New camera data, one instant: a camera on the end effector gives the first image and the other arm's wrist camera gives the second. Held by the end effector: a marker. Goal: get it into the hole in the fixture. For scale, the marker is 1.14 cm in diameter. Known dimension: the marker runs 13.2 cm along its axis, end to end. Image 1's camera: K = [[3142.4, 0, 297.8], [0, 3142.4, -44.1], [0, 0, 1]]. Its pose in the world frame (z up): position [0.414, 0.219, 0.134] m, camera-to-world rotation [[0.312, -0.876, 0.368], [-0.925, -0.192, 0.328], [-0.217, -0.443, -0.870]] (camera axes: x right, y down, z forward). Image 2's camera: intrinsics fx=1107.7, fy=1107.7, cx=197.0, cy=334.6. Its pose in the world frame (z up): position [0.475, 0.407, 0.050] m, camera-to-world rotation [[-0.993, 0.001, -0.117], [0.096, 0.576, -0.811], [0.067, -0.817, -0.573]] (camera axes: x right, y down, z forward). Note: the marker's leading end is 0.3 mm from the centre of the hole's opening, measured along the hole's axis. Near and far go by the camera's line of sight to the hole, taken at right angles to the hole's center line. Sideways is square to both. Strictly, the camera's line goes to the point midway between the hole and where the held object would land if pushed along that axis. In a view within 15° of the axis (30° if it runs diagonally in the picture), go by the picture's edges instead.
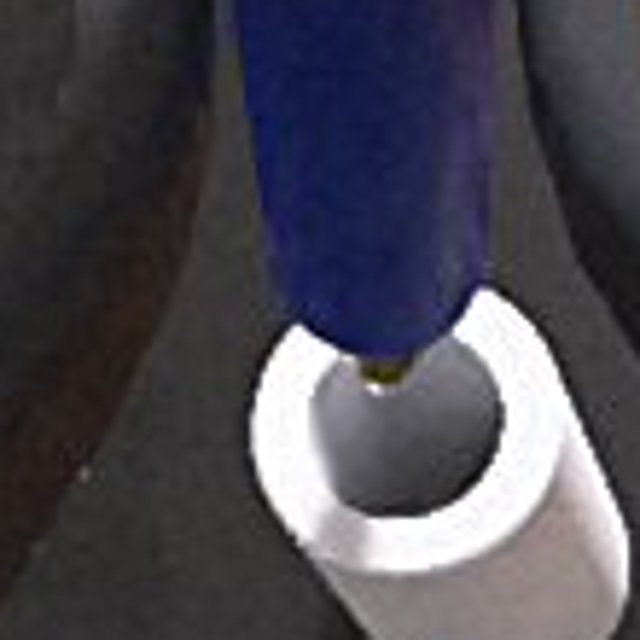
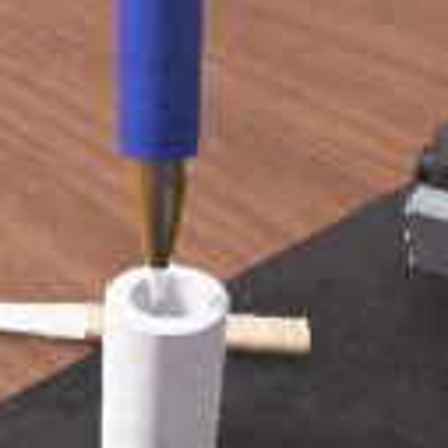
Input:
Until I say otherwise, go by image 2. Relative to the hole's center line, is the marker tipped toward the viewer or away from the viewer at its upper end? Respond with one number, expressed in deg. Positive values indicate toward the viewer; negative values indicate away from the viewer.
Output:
-10.0
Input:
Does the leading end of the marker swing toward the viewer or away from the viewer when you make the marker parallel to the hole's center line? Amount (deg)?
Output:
away, 10.0°
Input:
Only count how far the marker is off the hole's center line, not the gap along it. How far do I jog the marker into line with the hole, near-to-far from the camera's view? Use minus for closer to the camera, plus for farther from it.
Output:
+1.8 mm
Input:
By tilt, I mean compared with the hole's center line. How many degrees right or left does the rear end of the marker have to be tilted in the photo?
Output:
2.6° right.
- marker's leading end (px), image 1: (385, 387)
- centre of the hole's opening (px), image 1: (404, 421)
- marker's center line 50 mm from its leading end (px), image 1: (366, 48)
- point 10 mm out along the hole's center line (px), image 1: (370, 364)
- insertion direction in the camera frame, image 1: [0.22, 0.44, 0.87]
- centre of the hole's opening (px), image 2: (167, 296)
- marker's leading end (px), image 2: (157, 301)
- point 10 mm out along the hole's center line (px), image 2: (171, 238)
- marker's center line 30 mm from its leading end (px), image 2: (159, 99)
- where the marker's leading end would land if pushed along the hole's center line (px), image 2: (157, 302)
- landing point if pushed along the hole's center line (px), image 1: (385, 388)
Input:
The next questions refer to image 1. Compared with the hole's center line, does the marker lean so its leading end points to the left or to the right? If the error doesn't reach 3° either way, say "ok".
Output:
left
